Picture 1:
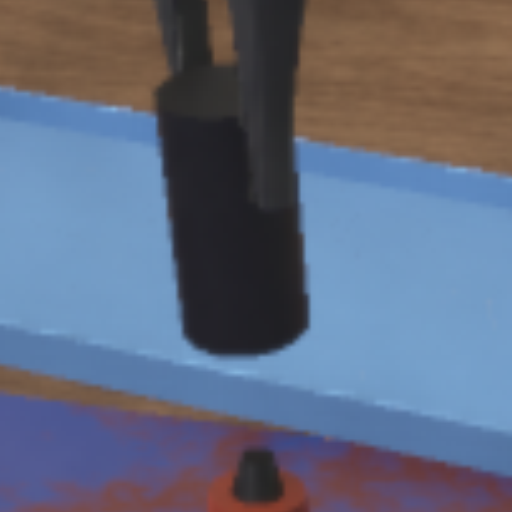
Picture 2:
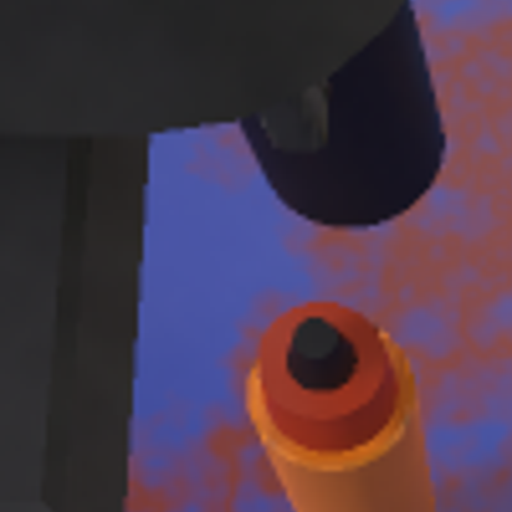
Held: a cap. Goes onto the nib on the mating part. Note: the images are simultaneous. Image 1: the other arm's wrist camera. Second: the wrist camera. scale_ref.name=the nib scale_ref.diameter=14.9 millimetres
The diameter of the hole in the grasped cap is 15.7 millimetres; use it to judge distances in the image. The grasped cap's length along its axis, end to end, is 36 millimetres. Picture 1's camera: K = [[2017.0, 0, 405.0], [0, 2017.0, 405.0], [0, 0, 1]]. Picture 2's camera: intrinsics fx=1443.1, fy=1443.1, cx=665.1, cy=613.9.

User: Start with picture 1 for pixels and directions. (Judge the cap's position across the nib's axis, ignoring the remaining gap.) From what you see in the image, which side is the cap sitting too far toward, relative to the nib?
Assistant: The left
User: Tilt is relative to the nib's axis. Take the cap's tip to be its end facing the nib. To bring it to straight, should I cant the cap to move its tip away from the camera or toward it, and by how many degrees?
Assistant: Tip toward the camera, 3°
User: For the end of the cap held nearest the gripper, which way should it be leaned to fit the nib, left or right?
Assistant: right
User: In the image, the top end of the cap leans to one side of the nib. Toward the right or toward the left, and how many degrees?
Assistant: Toward the left, 5°
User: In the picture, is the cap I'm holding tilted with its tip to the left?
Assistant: No
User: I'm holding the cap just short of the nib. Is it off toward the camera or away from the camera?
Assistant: It's off away from the camera.
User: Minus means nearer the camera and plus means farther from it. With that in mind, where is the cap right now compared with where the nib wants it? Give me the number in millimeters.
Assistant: +16 mm
